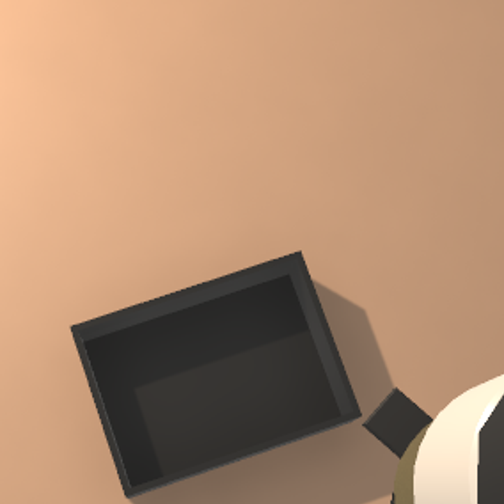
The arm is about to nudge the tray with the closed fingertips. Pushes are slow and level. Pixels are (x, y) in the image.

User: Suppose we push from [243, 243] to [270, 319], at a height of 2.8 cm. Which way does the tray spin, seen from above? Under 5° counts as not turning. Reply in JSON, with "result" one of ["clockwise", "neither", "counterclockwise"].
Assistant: {"result": "clockwise"}
